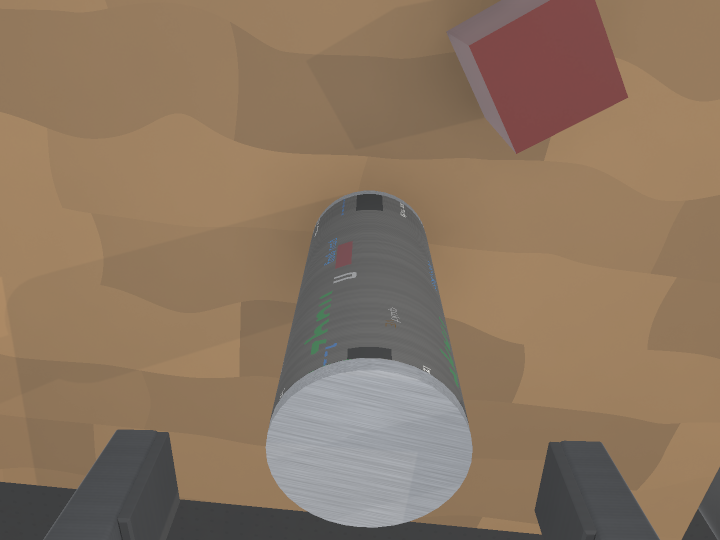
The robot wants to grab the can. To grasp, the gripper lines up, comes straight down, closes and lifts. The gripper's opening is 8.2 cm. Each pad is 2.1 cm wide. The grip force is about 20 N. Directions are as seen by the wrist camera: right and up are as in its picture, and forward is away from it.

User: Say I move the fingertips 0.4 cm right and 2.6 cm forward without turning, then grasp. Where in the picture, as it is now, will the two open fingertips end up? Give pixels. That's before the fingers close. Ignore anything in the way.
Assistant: (220, 434) and (525, 442)

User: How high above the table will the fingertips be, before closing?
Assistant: 12.7 cm

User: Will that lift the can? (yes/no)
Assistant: yes
